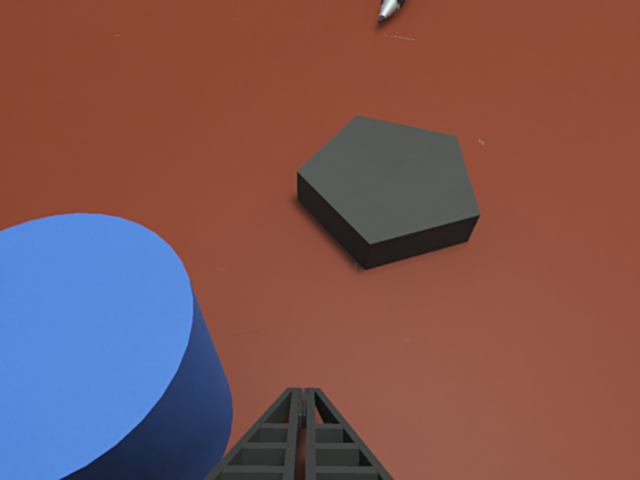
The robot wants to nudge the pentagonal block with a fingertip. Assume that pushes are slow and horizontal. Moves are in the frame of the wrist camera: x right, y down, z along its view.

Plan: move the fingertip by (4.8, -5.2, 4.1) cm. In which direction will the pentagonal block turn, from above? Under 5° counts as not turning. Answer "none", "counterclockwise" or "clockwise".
counterclockwise
